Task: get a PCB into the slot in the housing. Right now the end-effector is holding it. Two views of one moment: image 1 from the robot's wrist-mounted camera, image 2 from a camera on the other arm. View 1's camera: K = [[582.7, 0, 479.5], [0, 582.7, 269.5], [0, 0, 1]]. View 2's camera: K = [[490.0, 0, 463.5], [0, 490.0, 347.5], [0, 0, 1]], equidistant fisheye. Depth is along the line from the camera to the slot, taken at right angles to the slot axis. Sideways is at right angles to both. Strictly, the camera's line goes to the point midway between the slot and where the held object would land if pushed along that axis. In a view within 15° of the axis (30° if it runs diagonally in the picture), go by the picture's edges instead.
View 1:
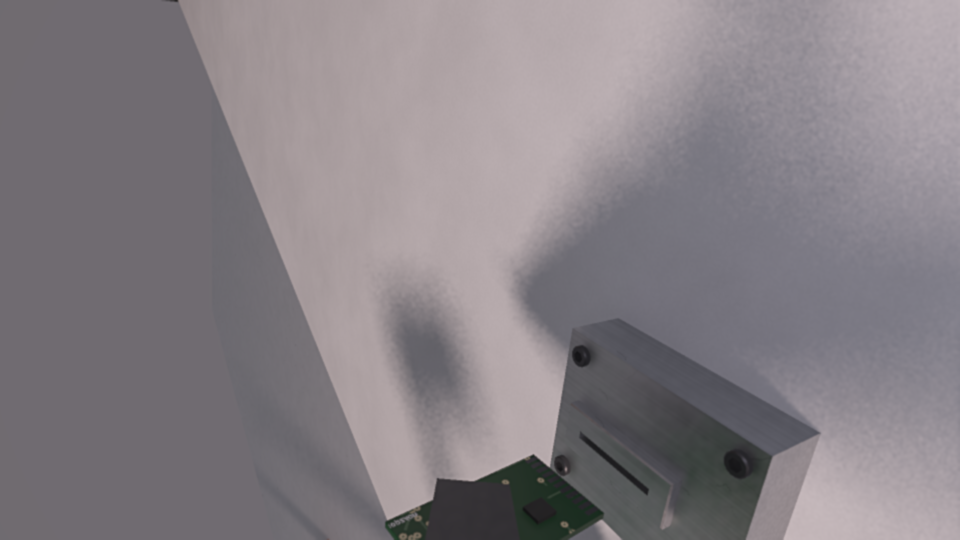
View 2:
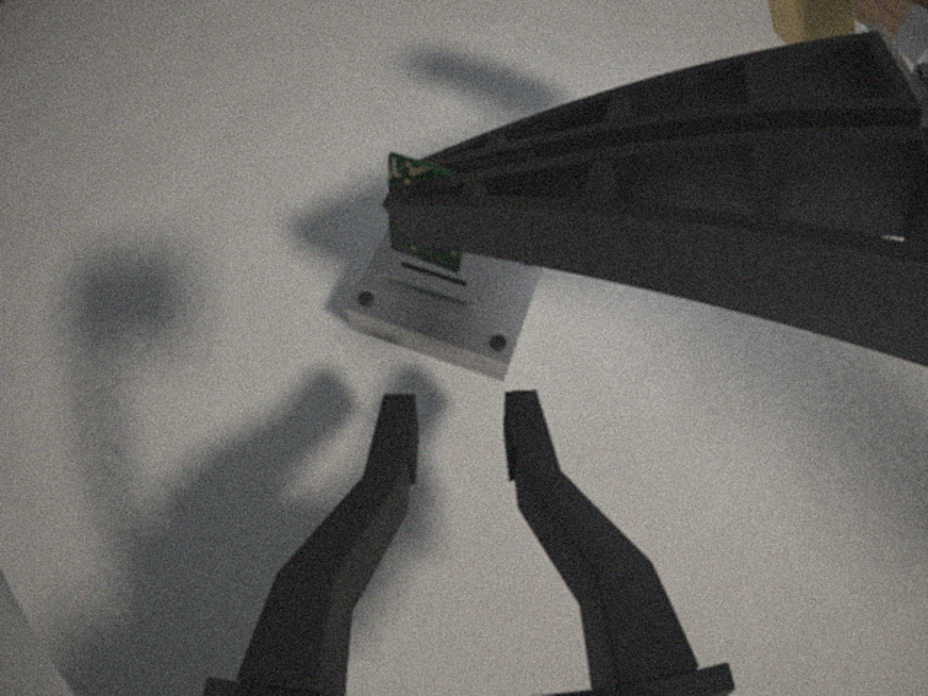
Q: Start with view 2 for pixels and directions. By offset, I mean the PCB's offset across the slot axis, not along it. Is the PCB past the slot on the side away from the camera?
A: No
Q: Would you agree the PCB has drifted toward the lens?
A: Yes
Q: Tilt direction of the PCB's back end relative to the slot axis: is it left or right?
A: right
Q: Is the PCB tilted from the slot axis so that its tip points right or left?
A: left
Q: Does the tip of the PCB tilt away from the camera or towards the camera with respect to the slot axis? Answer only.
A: away
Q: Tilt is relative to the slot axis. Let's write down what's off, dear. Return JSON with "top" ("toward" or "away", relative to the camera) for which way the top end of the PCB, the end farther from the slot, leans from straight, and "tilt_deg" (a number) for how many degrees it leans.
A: {"top": "toward", "tilt_deg": 2.1}
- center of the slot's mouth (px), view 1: [611, 461]
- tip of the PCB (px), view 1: [566, 484]
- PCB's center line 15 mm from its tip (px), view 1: [520, 508]
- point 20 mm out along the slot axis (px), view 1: [548, 486]
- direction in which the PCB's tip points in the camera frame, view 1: [0.79, -0.14, 0.60]
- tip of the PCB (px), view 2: [424, 259]
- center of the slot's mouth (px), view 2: [433, 273]
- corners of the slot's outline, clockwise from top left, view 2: [402, 261], [467, 281], [465, 286], [400, 266]
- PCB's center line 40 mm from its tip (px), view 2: [432, 174]
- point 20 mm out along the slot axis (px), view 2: [431, 239]
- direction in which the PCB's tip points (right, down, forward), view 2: [-0.12, 0.37, 0.92]
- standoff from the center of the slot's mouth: 12.6 mm
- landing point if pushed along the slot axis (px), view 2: [425, 280]
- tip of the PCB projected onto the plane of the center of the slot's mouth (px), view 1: [605, 468]
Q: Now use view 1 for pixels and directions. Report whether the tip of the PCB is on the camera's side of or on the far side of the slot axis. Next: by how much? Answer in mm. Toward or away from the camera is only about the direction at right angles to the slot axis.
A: far side, 3.4 mm
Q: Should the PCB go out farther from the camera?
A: No
